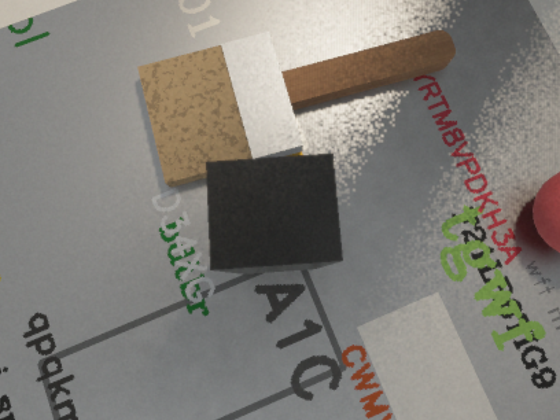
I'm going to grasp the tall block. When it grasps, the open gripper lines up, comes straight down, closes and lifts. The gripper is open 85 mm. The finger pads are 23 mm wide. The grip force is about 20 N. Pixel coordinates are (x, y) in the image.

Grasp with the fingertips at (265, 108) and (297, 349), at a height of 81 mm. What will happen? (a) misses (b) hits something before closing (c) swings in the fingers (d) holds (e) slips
d
